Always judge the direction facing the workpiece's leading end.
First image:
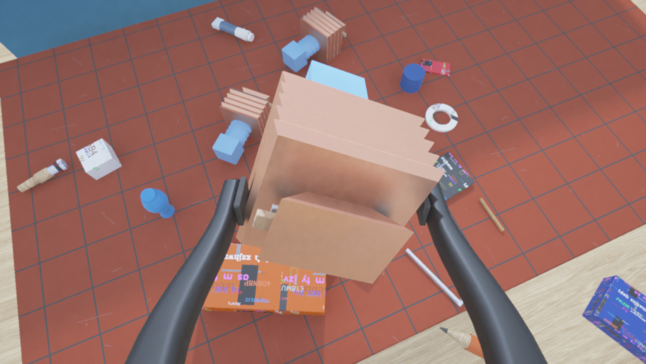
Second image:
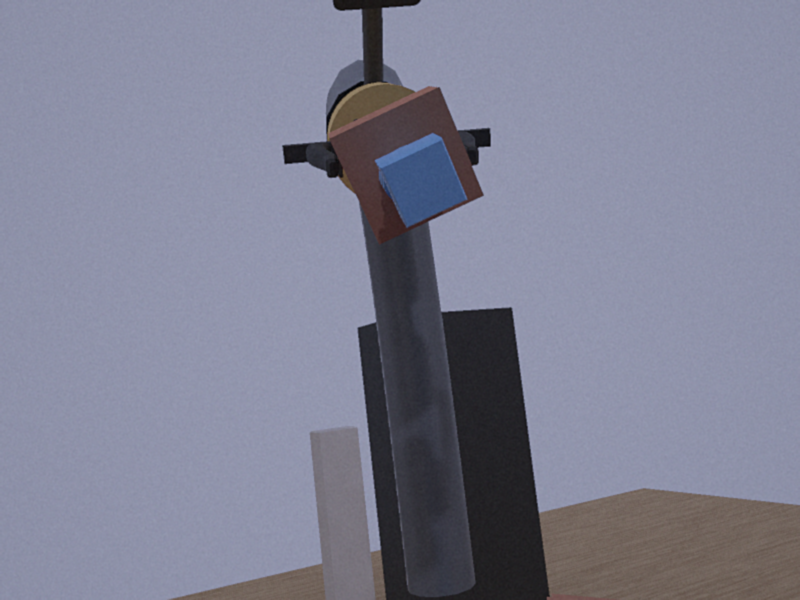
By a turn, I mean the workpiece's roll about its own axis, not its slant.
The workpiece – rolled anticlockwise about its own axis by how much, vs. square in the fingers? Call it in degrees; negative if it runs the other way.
20.0
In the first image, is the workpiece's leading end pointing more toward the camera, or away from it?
away
